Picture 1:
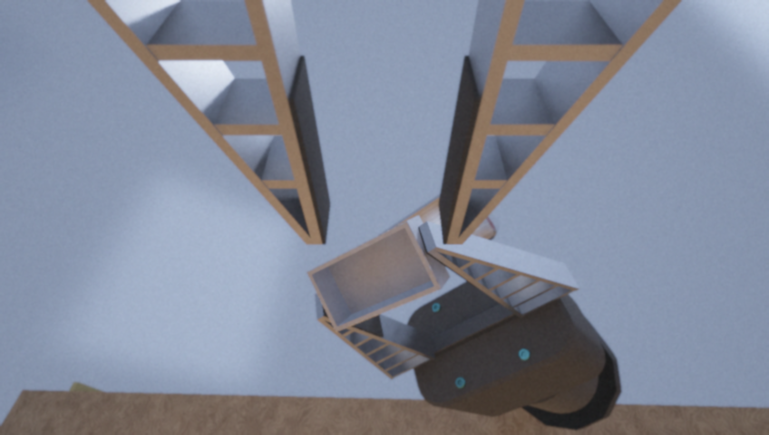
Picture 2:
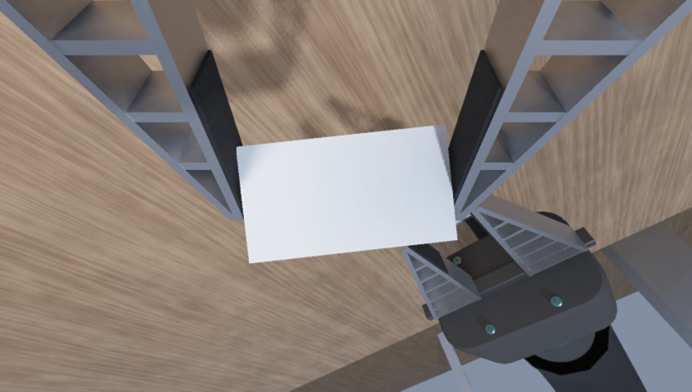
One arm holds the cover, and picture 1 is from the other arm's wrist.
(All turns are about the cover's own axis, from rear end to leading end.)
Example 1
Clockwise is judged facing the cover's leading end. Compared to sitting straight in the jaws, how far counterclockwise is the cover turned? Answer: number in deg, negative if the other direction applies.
-6
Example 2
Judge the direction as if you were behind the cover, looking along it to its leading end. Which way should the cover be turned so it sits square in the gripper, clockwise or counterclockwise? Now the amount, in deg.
clockwise, 6°
